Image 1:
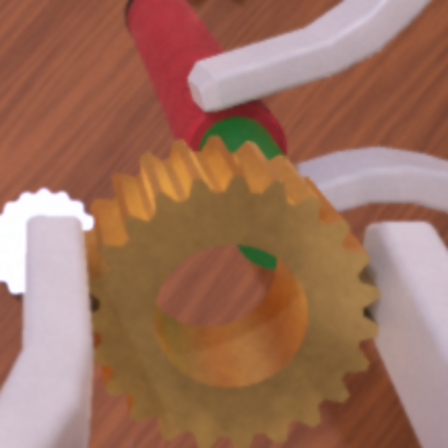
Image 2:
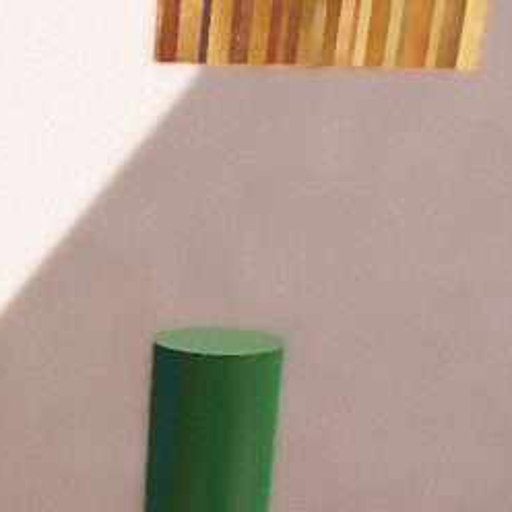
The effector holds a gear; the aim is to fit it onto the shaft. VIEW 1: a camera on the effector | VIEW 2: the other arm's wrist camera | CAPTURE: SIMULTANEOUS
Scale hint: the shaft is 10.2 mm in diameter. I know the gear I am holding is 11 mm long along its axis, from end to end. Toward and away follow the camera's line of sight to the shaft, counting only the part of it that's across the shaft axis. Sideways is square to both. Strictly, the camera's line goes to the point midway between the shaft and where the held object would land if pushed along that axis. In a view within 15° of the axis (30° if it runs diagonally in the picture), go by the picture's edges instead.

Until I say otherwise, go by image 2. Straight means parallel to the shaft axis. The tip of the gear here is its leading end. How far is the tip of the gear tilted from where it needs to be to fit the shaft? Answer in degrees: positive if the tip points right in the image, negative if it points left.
-1.8°
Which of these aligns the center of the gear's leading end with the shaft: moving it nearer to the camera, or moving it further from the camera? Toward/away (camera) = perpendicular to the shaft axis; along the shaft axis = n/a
nearer
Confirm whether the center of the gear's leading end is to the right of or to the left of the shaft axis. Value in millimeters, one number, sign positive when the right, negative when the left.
+5.1
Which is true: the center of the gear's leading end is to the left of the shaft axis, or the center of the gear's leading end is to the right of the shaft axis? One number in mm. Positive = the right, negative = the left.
+5.1
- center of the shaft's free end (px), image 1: [278, 227]
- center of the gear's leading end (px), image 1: [207, 263]
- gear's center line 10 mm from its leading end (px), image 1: [227, 310]
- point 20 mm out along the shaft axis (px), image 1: [326, 310]
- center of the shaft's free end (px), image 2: [218, 339]
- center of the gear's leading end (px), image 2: [308, 67]
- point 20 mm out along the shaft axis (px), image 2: [238, 61]
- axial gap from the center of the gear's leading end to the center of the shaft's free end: 19.8 mm
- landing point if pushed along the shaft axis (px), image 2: [284, 315]
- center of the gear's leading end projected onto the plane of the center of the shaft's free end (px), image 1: [179, 187]
